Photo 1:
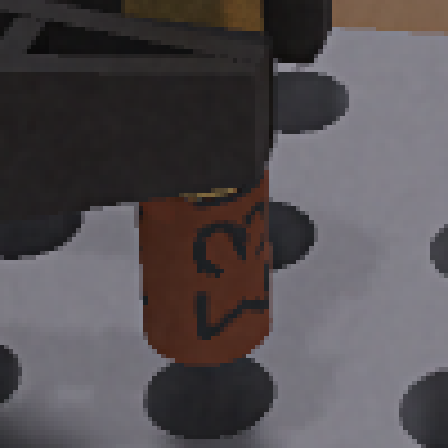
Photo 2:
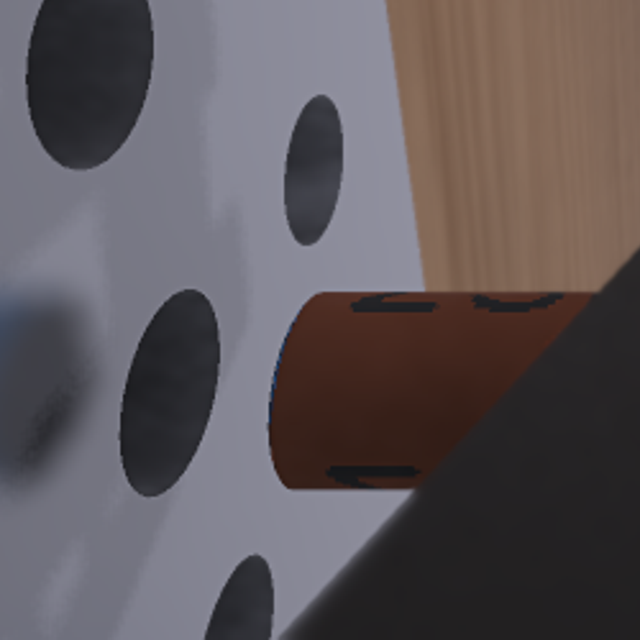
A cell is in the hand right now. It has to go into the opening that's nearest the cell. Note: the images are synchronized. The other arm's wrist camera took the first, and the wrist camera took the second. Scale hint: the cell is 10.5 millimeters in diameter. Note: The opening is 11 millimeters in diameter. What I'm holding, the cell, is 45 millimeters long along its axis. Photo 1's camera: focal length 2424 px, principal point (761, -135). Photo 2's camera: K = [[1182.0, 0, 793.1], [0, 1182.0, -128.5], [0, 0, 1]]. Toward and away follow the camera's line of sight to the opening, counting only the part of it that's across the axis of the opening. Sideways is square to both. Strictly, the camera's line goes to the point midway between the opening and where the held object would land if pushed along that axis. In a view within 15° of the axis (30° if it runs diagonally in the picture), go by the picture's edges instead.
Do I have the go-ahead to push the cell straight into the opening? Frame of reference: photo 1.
Yes. It's lined up and straight, so guide it straight in.
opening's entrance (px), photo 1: (210, 394)
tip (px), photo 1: (208, 327)
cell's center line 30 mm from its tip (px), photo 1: (194, 29)
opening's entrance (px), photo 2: (173, 389)
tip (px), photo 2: (304, 388)
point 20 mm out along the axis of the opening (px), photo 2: (520, 389)
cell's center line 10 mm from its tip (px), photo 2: (477, 387)
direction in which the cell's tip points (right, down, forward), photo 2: [-1.00, 0.00, 0.00]
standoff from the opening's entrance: 7.5 mm
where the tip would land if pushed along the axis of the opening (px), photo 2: (174, 388)
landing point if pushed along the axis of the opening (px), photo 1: (211, 395)

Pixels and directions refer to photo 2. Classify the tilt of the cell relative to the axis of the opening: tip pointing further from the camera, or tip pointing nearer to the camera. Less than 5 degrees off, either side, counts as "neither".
neither
